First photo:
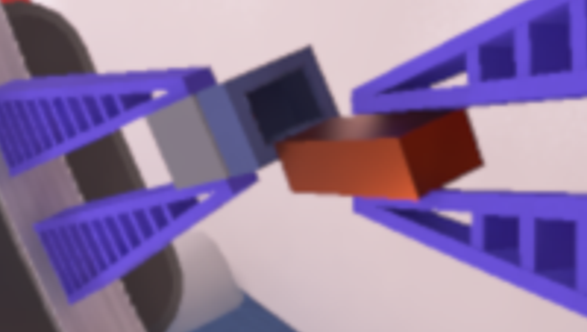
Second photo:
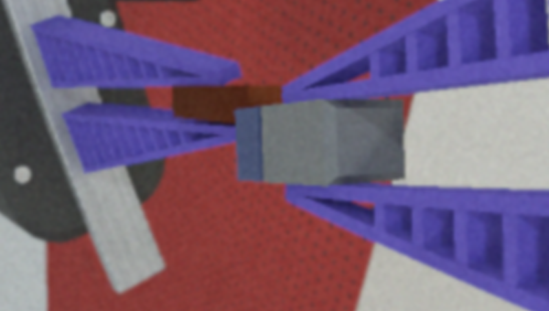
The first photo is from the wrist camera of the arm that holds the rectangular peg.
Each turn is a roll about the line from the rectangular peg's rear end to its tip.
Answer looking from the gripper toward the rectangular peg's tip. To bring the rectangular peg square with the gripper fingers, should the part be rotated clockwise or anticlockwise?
Clockwise

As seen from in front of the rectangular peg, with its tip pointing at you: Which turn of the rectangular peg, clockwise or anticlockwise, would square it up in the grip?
Anticlockwise

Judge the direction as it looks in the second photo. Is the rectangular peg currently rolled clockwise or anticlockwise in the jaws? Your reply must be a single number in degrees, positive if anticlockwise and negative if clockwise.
-20

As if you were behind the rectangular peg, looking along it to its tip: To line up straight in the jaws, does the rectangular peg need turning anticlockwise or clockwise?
Clockwise
